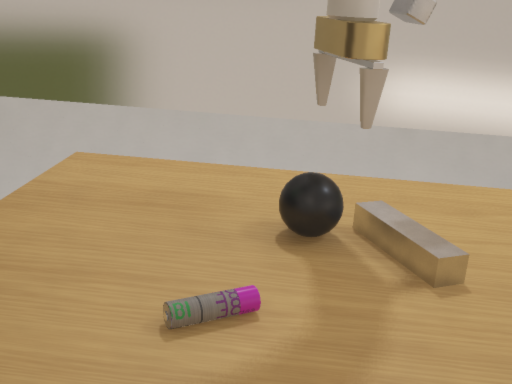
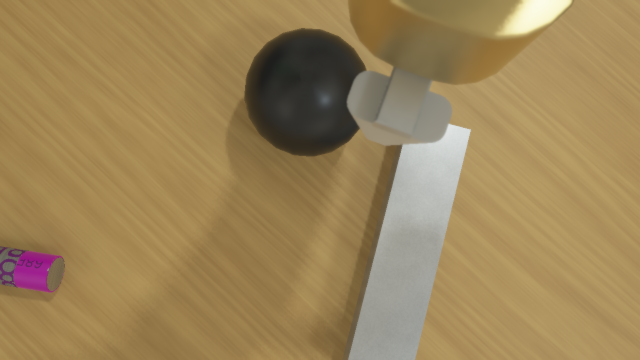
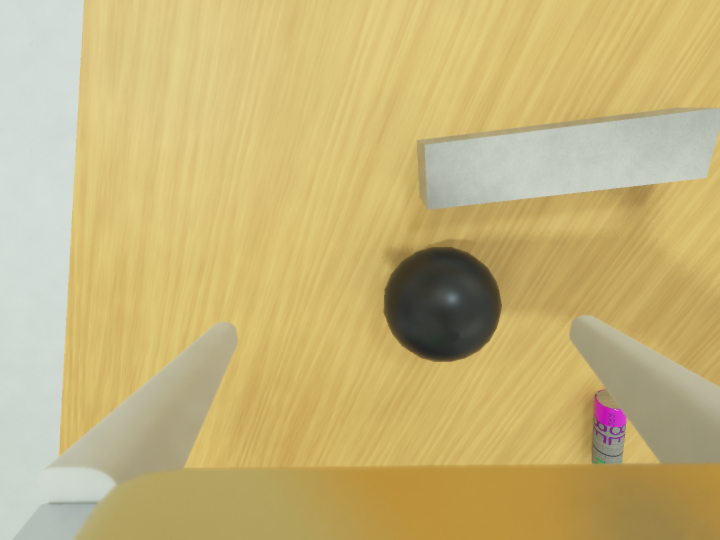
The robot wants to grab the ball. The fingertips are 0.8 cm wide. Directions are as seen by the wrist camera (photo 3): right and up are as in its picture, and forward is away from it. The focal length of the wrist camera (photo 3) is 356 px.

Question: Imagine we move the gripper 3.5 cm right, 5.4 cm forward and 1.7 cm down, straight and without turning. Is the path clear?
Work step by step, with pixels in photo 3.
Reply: Path of the gripper's tip: (402, 330) to (467, 349)
Height above the table: 10.6 cm to 6.4 cm
Nothing is in the way.
Answer: Yes

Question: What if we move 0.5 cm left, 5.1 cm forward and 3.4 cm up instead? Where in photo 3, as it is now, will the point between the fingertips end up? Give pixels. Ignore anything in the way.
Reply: (376, 232)

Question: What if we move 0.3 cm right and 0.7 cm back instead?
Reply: (415, 335)
